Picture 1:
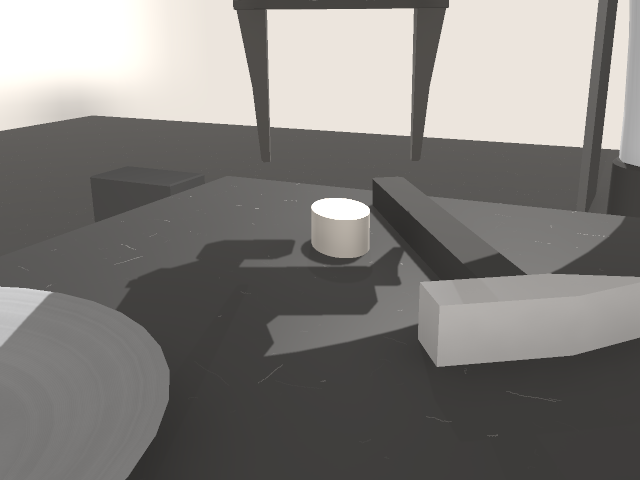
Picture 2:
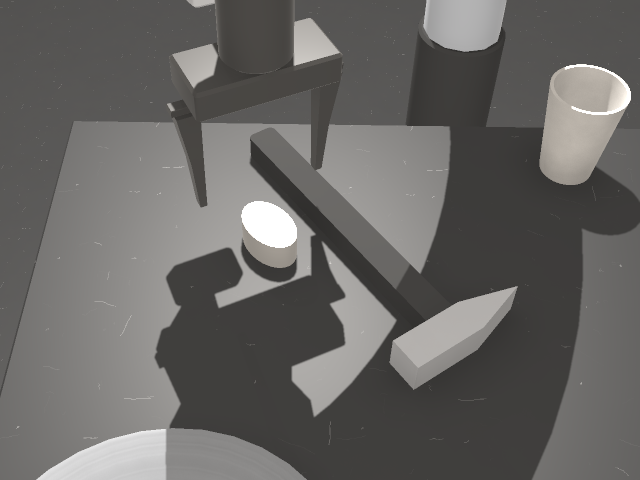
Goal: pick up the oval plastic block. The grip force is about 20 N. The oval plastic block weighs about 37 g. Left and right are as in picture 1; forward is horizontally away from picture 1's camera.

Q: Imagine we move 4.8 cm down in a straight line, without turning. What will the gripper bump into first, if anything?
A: The hammer
